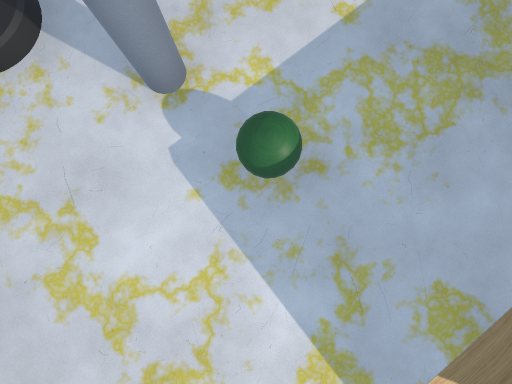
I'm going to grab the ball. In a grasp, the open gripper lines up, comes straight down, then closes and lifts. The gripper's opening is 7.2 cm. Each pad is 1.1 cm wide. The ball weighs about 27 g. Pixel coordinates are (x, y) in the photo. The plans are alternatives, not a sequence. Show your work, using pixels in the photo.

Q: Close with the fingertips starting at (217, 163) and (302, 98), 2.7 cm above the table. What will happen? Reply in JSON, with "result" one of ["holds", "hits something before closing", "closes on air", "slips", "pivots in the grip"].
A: Way in: clear.
The fingers overlap it by 1.7 cm from their tips.
Width at the pads: 4.1 cm
Once gripped, the pads press on it about 20° from head-on.
Weight: about 27 g
Center of mass: (268, 145), 1.0 cm horizontally from the middle of where it's gripped
The pads can hold that.
Answer: {"result": "holds"}

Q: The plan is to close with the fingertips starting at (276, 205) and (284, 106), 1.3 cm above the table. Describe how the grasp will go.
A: Way in: clear.
The fingers overlap it by 3.1 cm from their tips.
Width at the pads: 4.3 cm
Once gripped, the pads press on it about 10° from head-on.
Weight: about 27 g
Center of mass: (268, 145), 0.9 cm horizontally from the middle of where it's gripped
The pads can hold that.
Answer: It's held firmly, and lifts cleanly.

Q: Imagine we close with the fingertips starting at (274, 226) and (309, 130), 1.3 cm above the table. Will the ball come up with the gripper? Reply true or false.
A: Way in: clear.
The fingers overlap it by 2.2 cm from their tips.
They only catch its edge, so the first finger pushes it aside.
Answer: false
